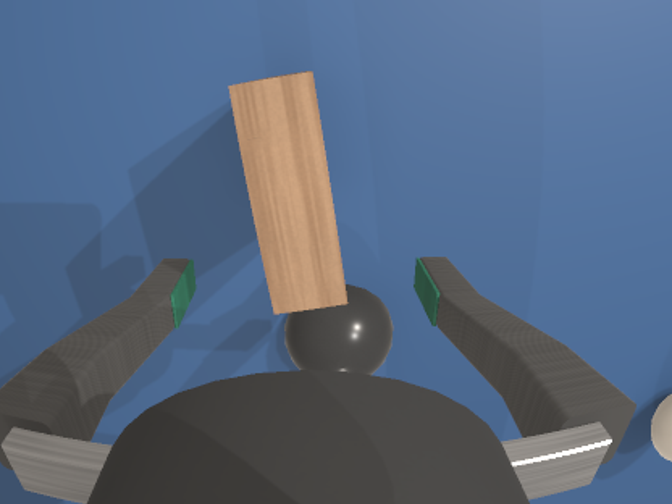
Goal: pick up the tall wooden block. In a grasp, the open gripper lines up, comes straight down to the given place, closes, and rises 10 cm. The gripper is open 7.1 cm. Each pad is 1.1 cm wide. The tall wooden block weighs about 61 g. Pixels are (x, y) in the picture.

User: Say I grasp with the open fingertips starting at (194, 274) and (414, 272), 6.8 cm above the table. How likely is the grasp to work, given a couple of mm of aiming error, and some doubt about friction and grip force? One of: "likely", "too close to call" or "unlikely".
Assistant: unlikely
